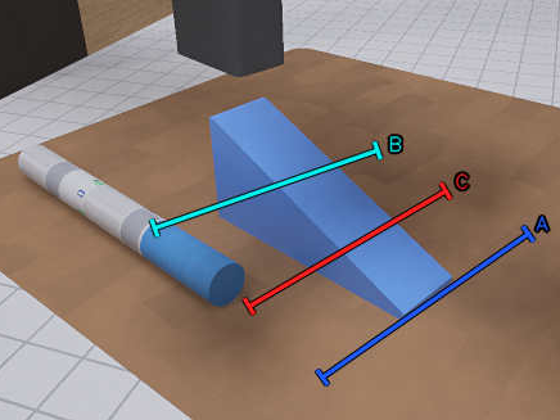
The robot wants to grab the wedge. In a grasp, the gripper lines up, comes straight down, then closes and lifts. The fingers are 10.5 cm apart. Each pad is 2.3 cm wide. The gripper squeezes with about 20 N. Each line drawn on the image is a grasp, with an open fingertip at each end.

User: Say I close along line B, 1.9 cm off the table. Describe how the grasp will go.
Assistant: It's held firmly, and lifts cleanly.
